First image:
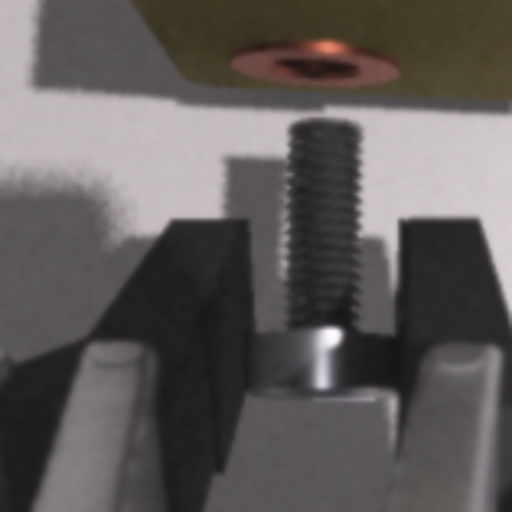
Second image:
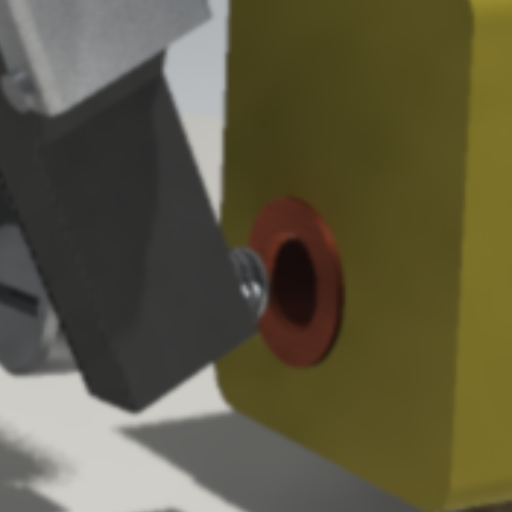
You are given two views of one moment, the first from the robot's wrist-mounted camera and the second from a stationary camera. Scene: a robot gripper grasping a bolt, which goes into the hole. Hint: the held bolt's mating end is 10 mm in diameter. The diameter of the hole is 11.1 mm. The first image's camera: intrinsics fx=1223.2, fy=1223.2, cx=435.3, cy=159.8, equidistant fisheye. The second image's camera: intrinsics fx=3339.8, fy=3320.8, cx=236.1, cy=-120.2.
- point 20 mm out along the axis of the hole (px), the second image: (152, 300)
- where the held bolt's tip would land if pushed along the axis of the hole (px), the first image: (329, 68)
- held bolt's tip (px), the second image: (247, 287)
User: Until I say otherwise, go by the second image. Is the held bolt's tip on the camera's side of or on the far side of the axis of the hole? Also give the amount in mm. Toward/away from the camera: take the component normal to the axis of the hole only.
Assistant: 2.0 mm to the camera's side
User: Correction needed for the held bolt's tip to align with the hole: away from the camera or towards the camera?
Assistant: away
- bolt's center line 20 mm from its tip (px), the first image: (323, 284)
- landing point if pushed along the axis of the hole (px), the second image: (298, 280)
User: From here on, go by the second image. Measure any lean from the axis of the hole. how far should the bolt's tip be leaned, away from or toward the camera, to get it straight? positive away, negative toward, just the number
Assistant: -3°
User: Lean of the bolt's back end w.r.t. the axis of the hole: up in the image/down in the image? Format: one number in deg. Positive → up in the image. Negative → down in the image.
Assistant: 4
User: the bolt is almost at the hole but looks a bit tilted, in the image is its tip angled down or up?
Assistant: its tip is angled down.
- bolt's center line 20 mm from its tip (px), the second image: (110, 292)
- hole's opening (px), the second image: (290, 282)
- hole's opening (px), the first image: (314, 69)
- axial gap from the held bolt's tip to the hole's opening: 7.4 mm
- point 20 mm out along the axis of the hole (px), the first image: (306, 226)
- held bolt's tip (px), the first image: (325, 126)
